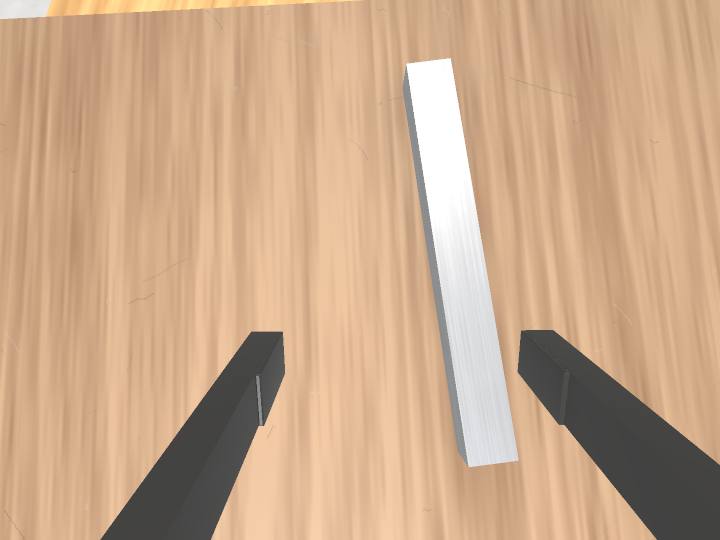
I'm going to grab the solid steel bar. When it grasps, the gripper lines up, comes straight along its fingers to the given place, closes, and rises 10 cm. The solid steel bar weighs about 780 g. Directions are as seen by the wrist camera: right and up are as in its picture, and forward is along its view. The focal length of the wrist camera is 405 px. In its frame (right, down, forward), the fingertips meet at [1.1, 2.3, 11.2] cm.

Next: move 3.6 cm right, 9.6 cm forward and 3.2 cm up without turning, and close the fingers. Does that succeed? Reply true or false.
true
